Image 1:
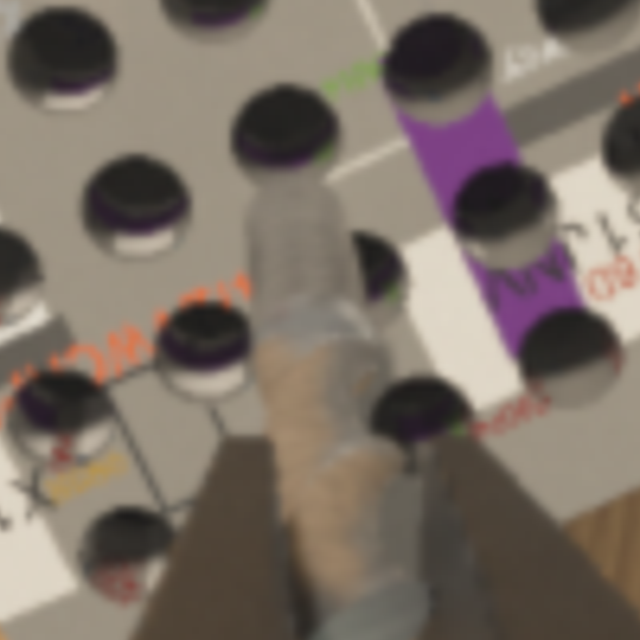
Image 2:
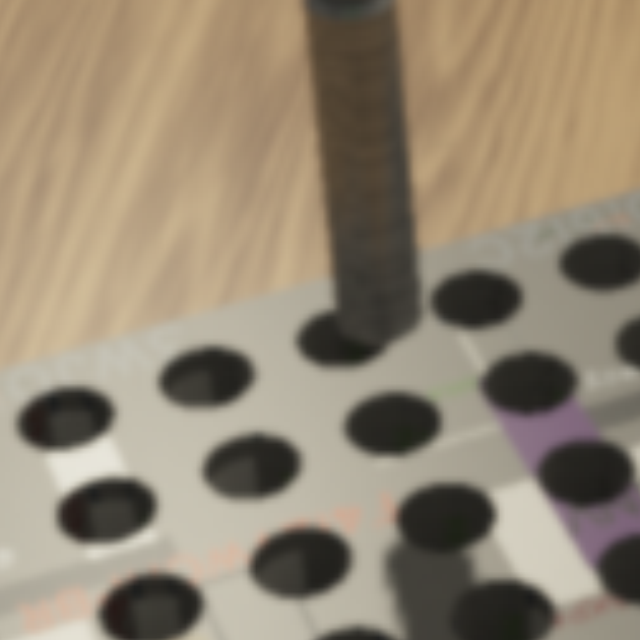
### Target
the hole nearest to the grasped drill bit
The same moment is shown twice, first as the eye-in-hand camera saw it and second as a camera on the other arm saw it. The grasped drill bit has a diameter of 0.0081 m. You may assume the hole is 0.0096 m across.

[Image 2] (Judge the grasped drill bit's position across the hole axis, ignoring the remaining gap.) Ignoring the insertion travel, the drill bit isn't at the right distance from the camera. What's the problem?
It's too close to the camera.
